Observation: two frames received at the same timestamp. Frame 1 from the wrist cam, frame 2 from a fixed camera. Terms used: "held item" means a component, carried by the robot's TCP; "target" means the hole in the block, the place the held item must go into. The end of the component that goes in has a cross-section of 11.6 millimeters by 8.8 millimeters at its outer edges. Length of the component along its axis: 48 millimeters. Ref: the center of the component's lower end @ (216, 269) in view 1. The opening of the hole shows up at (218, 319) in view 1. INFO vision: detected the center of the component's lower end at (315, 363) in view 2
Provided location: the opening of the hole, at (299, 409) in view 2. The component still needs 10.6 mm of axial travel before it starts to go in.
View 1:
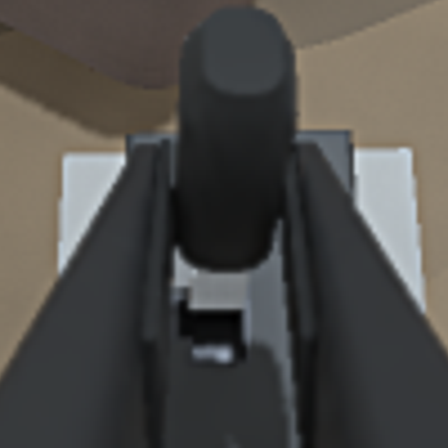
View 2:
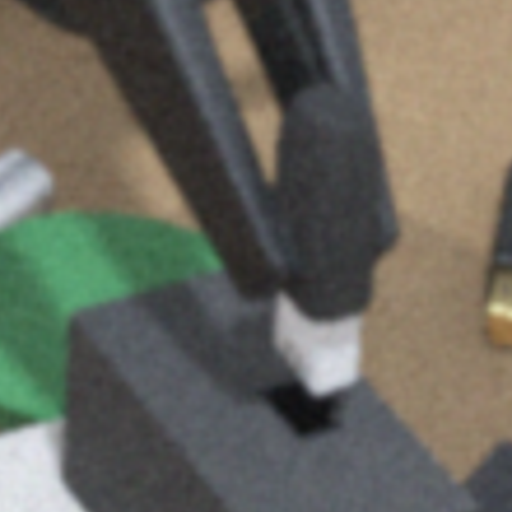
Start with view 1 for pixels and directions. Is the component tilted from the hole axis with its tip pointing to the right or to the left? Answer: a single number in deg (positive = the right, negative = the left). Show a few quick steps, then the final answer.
Tip at (216, 269)
30 mm back along its center line: (231, 148)
If it were straight, that would be at (212, 165)
The difference has a component of 19.7 px to the right
At about 9.25 px/mm, that's 19.7 / 9.25 = 2.1 mm
Its upper end leans asin(2.1 / 30) = 4° that way, so its tip points to the left
Answer: -4
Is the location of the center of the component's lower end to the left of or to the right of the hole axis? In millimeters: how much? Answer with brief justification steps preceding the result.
Tip at (216, 269), hole at (218, 319)
Gap along the axis ≈ 10.6 mm
Pushed straight in, it lands at (217, 298)
Its miss has a component of 0.3 px to the left
Scale that way ≈ 7.37 px/mm
Offset = 0.3 / 7.37 = 0.0 mm
Answer: 0.0 mm
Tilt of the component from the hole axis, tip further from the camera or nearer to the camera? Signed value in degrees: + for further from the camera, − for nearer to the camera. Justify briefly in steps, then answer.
If it were straight, the component would be seen about 22° from end-on
It's seen about 26° from end-on
Its upper end leans 26 - 22 = 4° further from the camera, so its tip points nearer to the camera
Answer: -4
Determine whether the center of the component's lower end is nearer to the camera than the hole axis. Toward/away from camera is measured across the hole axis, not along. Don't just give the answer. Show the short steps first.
View 1: tip at (216, 269), hole at (218, 319)
View 2: tip at (315, 363), hole at (299, 409)
Let g be the gap along the axis, d the offset away from view 1's camera, and s the offset to the right in view 1
s ≈ 0.0 mm
In view 1 it looks 6.4 mm out along the axis: 0.34 g + 0.94 d = 6.4
In view 2 it looks 6.7 mm out along the axis: 0.78 g - 0.51 d - 0.35 s = 6.7
Solving: g = 10.5 mm, d = 3.0 mm
Answer: no
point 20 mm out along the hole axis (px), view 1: (216, 263)
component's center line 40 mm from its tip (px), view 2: (329, 154)
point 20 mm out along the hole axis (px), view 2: (309, 300)
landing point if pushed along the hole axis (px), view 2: (310, 420)
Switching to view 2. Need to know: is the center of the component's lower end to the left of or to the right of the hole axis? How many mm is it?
right, 1.7 mm
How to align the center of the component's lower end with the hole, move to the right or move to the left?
left
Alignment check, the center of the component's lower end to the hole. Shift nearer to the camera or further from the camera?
further
